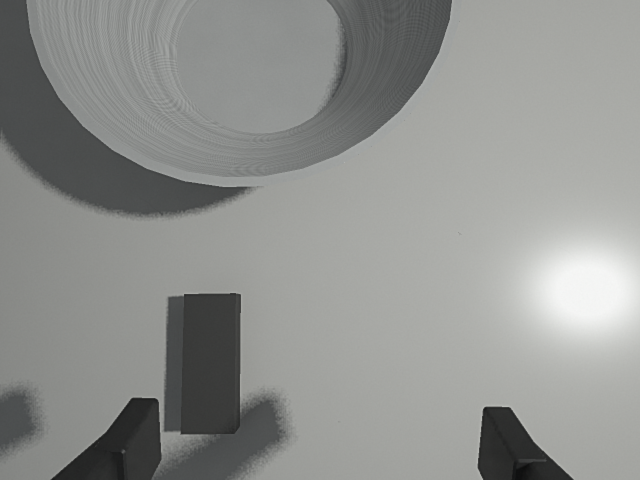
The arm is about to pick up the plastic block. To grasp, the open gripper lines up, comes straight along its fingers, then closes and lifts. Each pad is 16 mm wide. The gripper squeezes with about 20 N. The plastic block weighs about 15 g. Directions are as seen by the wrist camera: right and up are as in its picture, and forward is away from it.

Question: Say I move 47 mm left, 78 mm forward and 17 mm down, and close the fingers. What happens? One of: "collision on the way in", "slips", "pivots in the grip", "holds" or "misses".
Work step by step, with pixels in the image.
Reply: Open fingertips: [110, 398] and [310, 403]
Their height above the table: 6 mm
Way in: clear.
The fingers overlap it by 10 mm from their tips.
Width at the pads: 21 mm
Once gripped, the pads press on it head-on.
Weight: about 15 g
Center of mass: [212, 361]
The pads can hold that.
Answer: holds
